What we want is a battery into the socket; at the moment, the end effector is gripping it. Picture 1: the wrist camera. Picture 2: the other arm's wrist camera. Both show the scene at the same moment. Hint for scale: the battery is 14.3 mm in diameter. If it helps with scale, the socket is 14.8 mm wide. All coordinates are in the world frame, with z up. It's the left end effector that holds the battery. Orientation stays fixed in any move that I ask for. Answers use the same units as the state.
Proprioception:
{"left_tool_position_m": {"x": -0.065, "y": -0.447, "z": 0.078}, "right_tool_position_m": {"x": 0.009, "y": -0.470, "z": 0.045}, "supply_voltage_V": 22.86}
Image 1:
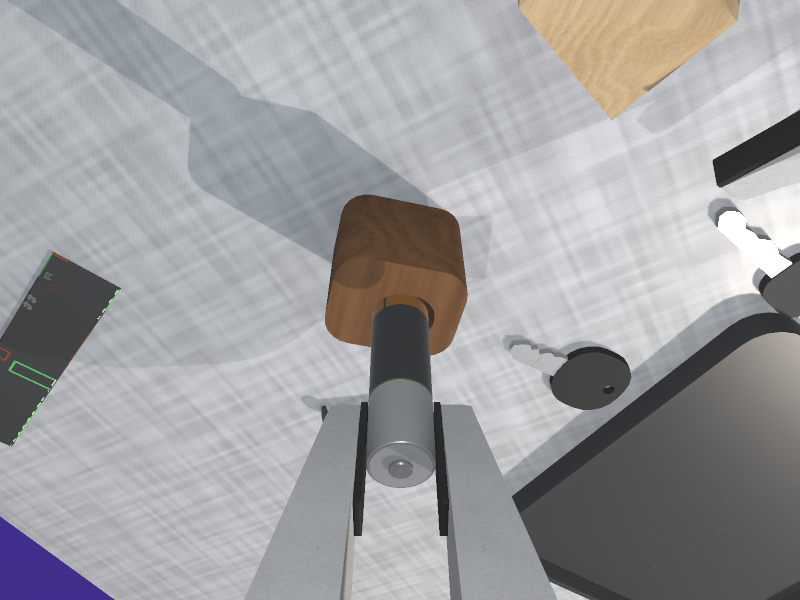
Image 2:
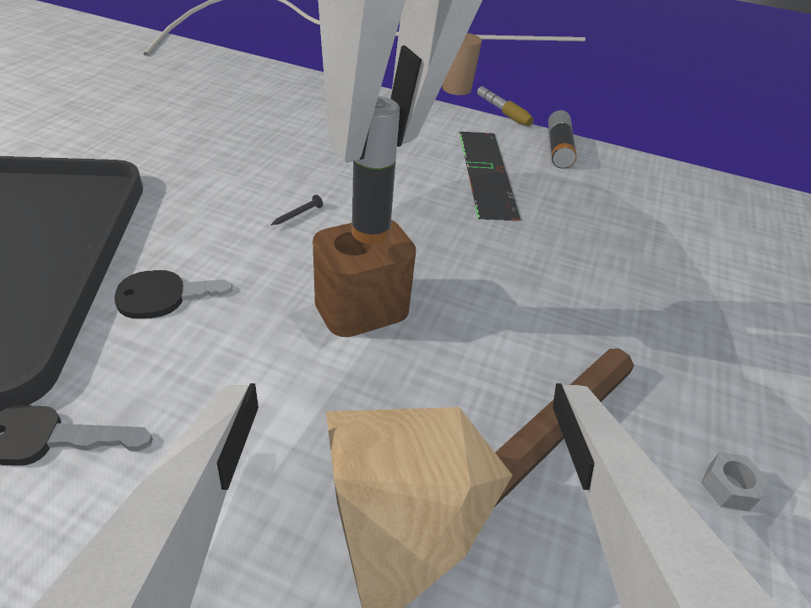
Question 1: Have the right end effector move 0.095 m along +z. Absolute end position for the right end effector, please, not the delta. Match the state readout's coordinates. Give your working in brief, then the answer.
Now at {"x": 0.009, "y": -0.470, "z": 0.045}
Move by {"x": 0.000, "y": 0.000, "z": 0.095}
x: 0.009 + 0.000 = 0.009
y: -0.470 + 0.000 = -0.470
z: 0.045 + 0.095 = 0.140
=> {"x": 0.009, "y": -0.470, "z": 0.140}
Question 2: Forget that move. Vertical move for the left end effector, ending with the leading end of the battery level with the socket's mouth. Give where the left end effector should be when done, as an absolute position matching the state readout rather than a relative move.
{"x": -0.065, "y": -0.447, "z": 0.069}
